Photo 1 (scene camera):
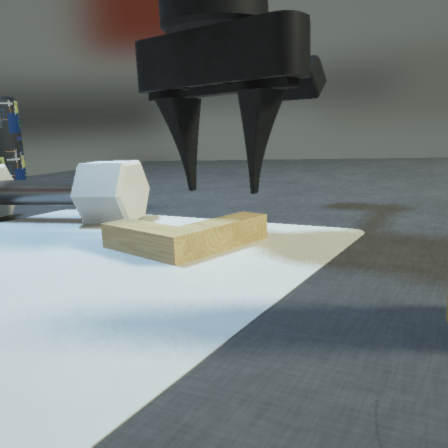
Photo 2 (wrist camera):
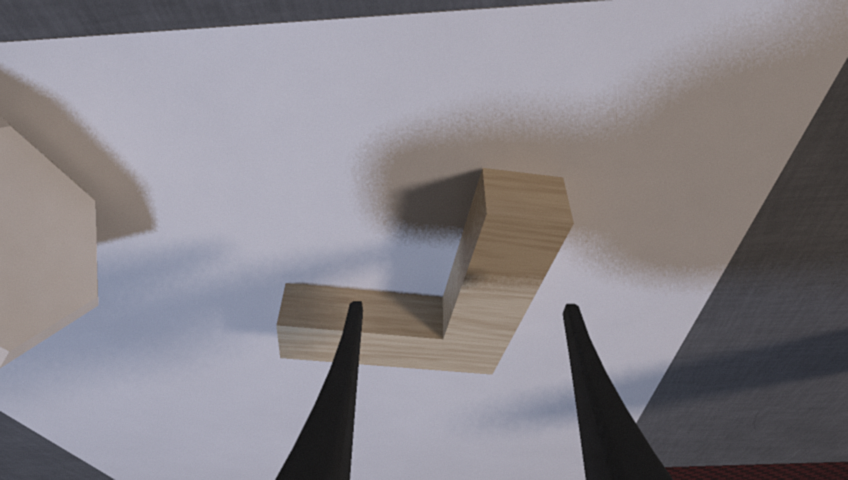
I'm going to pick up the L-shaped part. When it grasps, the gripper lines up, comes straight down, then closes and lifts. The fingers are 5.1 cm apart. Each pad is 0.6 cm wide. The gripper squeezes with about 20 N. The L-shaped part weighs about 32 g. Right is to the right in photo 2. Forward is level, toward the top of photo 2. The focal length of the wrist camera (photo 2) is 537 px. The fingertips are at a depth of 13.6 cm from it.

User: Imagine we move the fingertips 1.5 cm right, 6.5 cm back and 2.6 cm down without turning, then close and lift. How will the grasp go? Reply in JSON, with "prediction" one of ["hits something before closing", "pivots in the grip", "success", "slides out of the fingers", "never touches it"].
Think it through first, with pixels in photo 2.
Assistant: Open fingertips: [423, 344] and [558, 345]
Their height above the table: 0.7 cm
Way in: a finger hits the L-shaped part at [423, 368].
Answer: {"prediction": "hits something before closing"}
